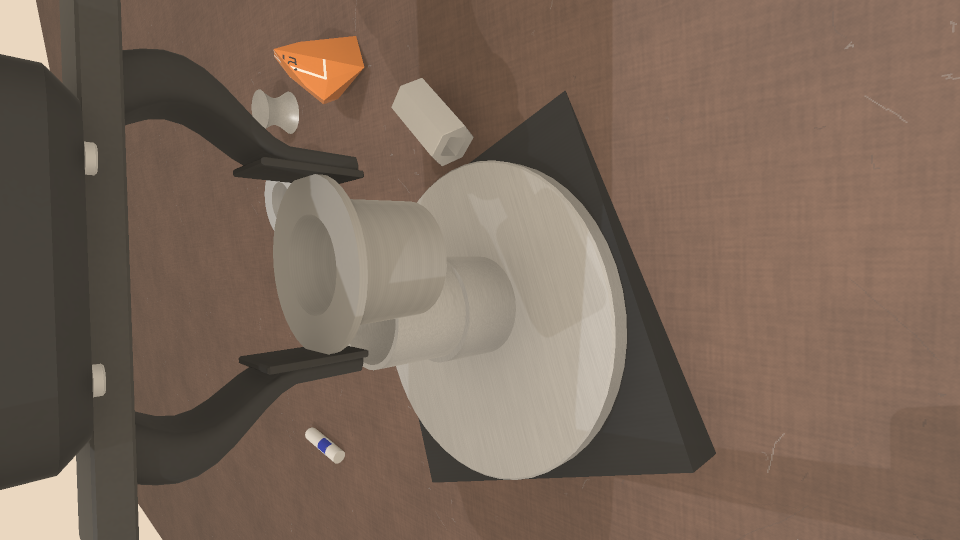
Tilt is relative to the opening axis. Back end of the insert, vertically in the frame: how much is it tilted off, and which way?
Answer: 3°, down
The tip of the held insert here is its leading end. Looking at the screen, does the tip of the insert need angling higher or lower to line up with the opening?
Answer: Lower
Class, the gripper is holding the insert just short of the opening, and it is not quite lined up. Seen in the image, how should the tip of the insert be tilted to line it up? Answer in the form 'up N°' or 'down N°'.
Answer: down 3°
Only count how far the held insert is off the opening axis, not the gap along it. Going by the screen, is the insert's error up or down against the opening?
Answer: The error is up on the screen.
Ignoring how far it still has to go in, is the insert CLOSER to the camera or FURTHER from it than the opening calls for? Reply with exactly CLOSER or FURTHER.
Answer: CLOSER
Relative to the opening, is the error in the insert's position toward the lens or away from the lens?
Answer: Toward the lens
